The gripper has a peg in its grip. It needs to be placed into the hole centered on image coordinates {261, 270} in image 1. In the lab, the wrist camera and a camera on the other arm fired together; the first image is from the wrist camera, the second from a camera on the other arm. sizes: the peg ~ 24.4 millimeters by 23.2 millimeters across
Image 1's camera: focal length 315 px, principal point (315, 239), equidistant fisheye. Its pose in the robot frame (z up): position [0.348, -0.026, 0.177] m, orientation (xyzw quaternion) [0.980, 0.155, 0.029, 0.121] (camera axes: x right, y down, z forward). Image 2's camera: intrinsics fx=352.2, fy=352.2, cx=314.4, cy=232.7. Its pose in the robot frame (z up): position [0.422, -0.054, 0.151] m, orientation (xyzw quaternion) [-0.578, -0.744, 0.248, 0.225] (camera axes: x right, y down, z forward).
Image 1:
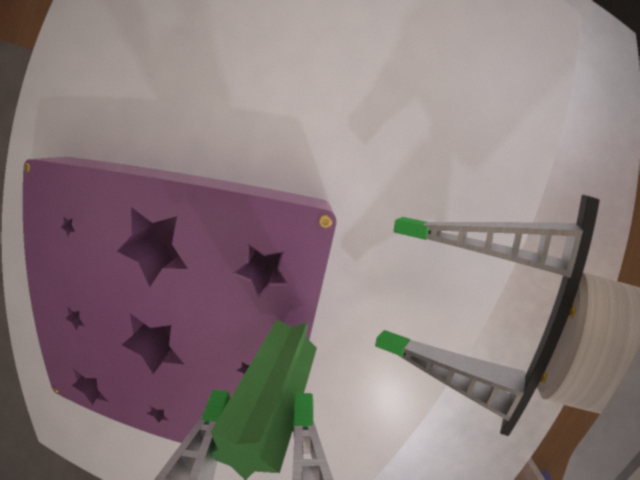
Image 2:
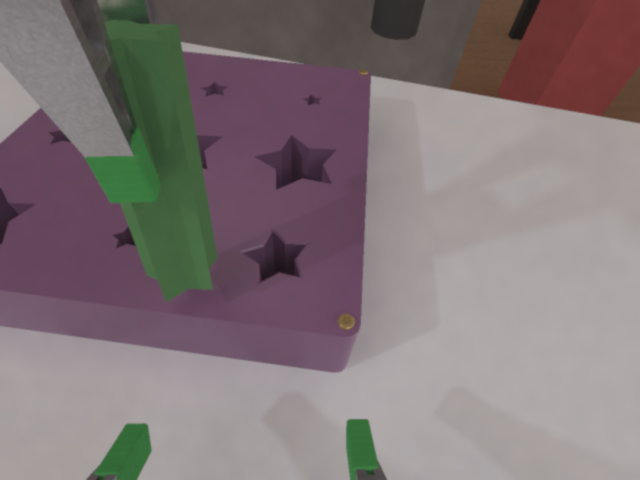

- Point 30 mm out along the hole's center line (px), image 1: (251, 296)
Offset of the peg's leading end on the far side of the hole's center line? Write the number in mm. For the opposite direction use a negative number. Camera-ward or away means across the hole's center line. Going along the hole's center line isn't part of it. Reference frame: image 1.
+27.4
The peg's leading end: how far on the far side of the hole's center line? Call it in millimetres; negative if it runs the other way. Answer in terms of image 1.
+27.4
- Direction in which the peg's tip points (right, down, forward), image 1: [0.15, -0.22, 0.96]
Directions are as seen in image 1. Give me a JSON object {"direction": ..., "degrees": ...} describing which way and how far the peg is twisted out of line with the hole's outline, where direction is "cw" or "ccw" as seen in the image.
{"direction": "ccw", "degrees": 12}
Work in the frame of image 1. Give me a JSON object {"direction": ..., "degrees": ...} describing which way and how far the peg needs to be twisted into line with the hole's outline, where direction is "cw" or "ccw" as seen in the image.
{"direction": "cw", "degrees": 12}
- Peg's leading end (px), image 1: (292, 339)
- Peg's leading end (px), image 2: (185, 274)
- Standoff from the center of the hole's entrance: 12.3 mm
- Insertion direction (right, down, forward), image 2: [-0.05, 0.63, 0.78]
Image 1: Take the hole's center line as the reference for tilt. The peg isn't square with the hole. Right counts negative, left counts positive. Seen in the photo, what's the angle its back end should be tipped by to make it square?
-10°
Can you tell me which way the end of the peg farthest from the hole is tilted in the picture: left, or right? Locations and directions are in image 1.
Left
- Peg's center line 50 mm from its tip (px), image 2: (150, 143)
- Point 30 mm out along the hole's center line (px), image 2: (273, 205)
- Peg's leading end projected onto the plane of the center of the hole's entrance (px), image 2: (192, 291)
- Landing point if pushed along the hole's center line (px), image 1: (293, 326)
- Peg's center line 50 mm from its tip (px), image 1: (263, 405)
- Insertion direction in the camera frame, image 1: [-0.02, -0.25, 0.97]
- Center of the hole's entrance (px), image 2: (276, 255)
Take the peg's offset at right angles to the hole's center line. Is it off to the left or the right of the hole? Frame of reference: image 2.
left
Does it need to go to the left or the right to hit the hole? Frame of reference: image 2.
right
